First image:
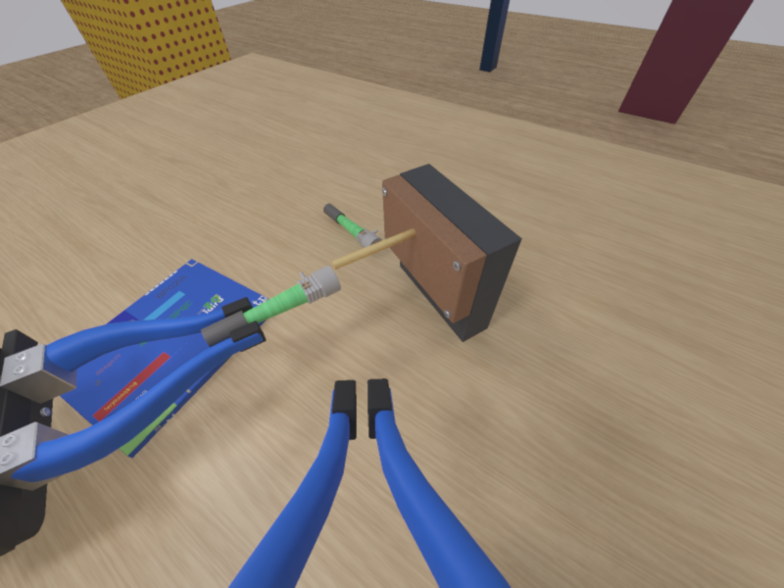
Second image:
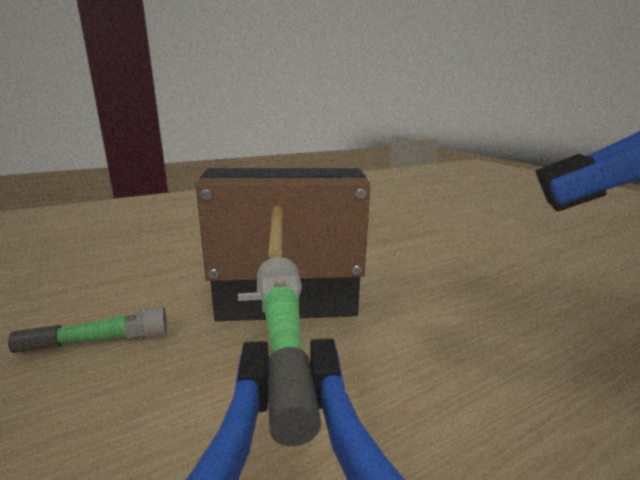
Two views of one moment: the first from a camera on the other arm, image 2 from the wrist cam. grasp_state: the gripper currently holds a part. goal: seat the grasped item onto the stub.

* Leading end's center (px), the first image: (334,277)
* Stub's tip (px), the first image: (333,265)
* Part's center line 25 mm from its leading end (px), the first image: (297,295)
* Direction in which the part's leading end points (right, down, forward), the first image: [0.83, -0.44, 0.34]
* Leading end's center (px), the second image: (278,275)
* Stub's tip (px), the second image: (275,253)
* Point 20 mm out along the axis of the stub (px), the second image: (273,275)
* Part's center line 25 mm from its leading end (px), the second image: (281,307)
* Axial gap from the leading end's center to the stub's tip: 1.3 mm
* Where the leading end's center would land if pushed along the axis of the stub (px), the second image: (278,274)
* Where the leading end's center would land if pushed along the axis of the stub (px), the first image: (336,277)

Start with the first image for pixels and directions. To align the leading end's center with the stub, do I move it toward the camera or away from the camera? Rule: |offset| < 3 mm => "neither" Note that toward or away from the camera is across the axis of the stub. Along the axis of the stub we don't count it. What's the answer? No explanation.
Toward

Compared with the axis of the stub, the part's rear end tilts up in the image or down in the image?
Down

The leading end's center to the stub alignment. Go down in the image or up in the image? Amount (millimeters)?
7.2 mm up

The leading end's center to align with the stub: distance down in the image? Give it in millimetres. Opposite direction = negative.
-7.2

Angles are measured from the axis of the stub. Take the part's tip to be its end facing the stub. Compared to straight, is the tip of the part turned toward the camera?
No

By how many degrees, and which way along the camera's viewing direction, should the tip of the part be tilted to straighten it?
3° toward the camera

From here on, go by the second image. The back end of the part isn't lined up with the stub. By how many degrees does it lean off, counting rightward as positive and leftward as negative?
+4°

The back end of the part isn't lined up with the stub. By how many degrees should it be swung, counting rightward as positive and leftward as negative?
-4°

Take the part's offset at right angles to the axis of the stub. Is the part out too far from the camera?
Yes

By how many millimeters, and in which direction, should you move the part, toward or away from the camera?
9.5 mm toward the camera
